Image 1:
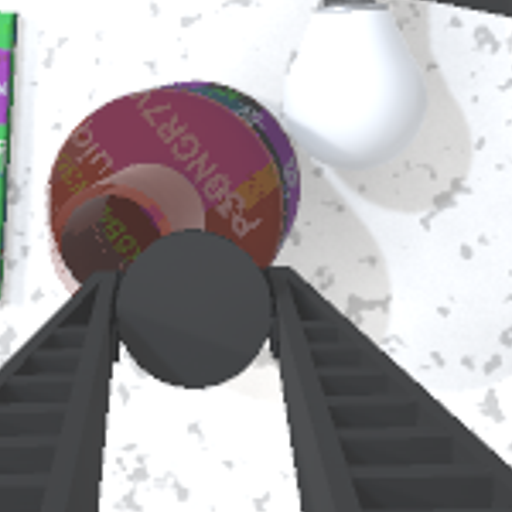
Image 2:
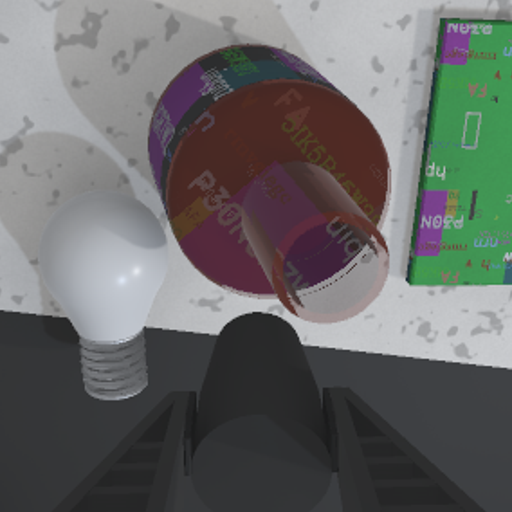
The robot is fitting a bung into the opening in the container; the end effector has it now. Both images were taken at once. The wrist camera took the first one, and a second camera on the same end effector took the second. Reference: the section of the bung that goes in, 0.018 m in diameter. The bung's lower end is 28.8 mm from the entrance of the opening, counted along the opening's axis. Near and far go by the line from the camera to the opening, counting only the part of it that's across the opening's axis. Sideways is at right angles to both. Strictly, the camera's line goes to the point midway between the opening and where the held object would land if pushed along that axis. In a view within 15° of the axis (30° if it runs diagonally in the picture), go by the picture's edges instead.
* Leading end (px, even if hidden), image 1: [193, 283]
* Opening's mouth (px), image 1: [111, 247]
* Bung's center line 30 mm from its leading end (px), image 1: [193, 309]
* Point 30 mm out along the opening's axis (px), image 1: [63, 283]
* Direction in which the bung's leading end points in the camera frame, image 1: [0.02, 0.03, 1.00]
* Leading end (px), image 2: [257, 348]
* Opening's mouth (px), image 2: [331, 268]
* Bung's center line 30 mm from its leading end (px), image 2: [261, 469]
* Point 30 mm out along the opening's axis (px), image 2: [378, 339]
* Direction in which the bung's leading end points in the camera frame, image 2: [0.00, -0.46, 0.89]
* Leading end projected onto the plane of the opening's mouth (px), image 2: [227, 278]
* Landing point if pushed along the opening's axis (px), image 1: [222, 248]
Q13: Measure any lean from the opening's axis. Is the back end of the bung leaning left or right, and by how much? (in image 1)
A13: Right, 10°
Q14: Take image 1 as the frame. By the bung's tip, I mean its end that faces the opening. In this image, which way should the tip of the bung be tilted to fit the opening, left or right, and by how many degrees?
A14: Right, 10 degrees
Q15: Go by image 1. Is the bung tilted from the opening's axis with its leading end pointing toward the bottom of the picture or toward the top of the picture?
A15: Down
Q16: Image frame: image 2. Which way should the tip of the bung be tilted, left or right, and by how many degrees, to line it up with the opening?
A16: Left, 12 degrees
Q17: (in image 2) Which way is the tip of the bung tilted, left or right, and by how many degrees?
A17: Right, 12 degrees
